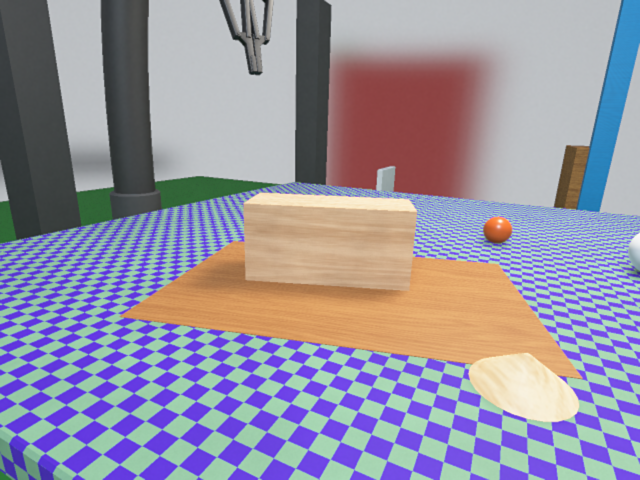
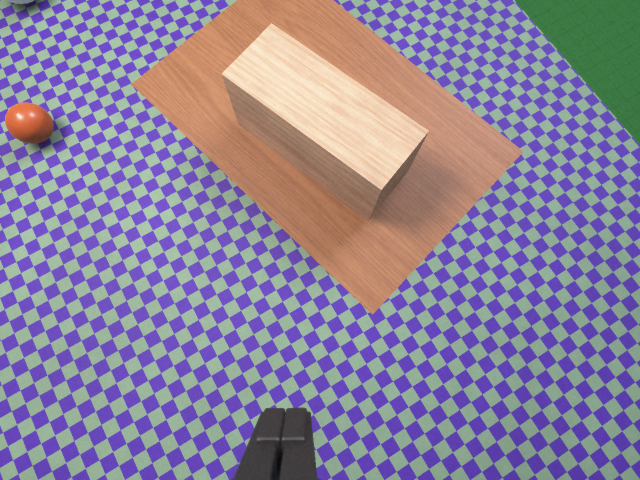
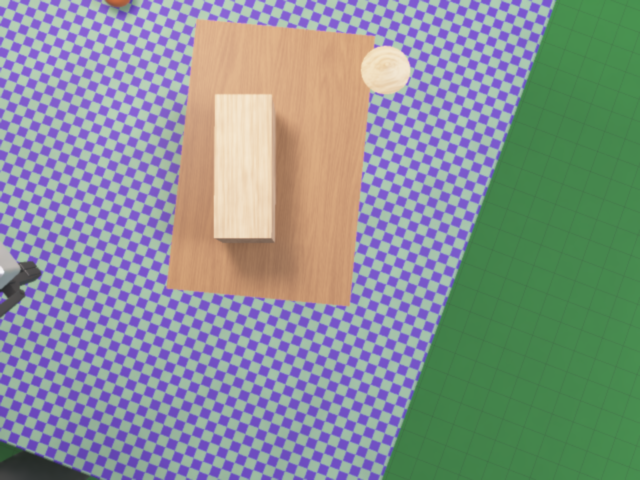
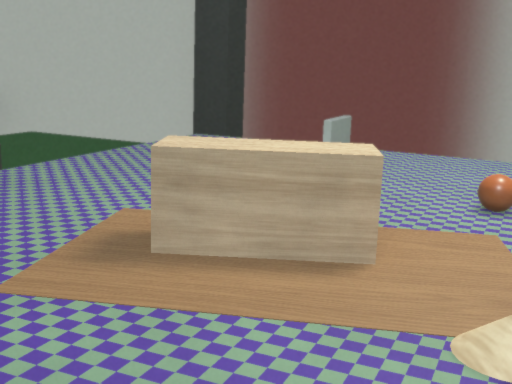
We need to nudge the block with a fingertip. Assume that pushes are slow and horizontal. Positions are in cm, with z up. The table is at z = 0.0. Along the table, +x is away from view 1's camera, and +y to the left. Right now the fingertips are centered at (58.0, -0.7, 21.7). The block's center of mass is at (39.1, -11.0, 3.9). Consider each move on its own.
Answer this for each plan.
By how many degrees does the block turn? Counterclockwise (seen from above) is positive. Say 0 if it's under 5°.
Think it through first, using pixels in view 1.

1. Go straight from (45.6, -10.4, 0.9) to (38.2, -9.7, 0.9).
Center of mass: (329, 238)
Path: (323, 247) to (316, 268)
Looking along the push, its line passes 1.2 cm right of the center of mass.
Pushing on the right turns it counterclockwise.
Answer: 30

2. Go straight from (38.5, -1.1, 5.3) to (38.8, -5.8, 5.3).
Center of mass: (329, 238)
Path: (231, 224) to (279, 224)
The line of the push goes through the center of mass.
That leaves almost no lever to turn it.
Answer: 0
